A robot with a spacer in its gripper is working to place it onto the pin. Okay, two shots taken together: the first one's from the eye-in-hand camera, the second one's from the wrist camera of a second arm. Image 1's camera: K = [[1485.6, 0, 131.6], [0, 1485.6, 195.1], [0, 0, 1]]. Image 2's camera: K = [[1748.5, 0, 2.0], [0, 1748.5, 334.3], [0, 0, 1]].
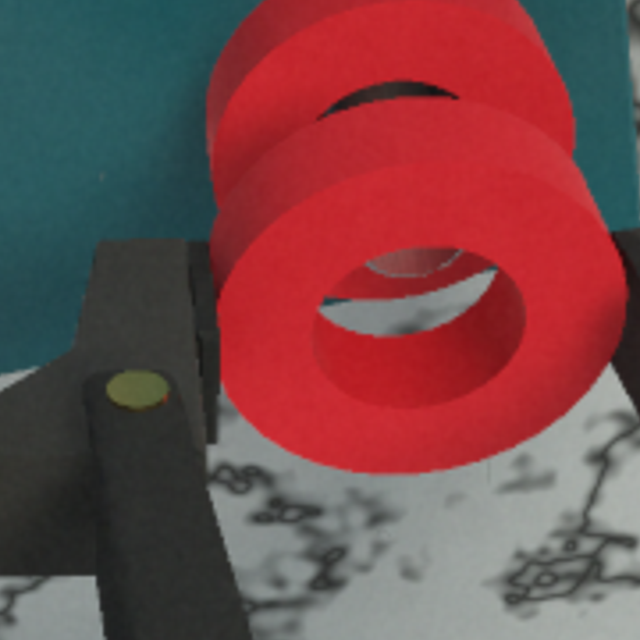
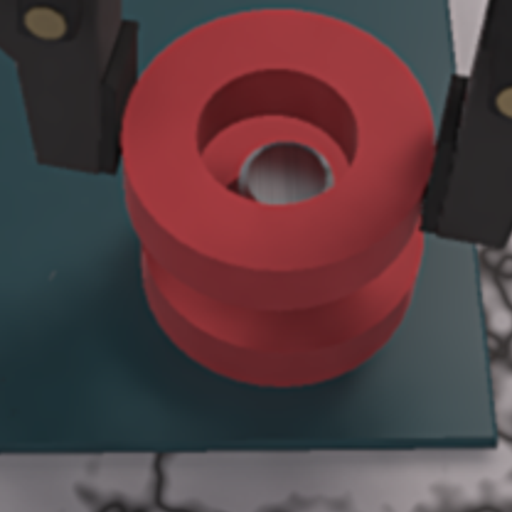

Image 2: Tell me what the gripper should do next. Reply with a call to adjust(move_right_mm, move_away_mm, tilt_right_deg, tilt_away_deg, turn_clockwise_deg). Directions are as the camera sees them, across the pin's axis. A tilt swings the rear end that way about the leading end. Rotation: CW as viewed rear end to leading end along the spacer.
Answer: adjust(1.6, 1.6, 0, 0, 0)
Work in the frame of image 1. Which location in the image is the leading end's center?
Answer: (399, 259)
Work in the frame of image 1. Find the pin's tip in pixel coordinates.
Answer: (413, 235)
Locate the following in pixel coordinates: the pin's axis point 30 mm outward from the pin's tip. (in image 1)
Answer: (481, 468)
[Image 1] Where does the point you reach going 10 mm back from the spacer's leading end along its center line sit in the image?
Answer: (418, 330)
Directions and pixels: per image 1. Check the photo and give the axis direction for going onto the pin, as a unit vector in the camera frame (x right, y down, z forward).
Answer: [-0.02, -0.58, 0.81]
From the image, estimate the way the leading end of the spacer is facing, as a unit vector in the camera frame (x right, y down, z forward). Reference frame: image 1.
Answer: [-0.02, -0.59, 0.81]
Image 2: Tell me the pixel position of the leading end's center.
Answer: (272, 180)
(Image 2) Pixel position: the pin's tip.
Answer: (286, 176)
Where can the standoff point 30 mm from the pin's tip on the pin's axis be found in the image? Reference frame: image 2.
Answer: (302, 29)
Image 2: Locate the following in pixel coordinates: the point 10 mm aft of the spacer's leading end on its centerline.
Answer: (276, 135)
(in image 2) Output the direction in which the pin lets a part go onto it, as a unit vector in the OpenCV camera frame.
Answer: [0.09, 0.45, 0.89]
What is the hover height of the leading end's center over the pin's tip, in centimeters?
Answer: 0.1 cm
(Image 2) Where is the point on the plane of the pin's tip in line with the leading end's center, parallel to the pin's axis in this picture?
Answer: (272, 186)
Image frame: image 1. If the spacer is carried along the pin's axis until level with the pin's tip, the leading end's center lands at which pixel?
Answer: (396, 250)
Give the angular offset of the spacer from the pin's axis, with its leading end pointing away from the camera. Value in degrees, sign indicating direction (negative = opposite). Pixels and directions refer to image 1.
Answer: 0
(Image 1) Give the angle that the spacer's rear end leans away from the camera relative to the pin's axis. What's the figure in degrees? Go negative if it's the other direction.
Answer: 0
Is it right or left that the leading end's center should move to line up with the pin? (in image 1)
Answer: right
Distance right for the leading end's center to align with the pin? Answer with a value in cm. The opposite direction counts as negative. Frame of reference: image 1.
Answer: 0.2
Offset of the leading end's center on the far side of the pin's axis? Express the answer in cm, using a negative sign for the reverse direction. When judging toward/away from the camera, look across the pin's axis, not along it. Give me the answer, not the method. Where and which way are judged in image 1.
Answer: 0.1
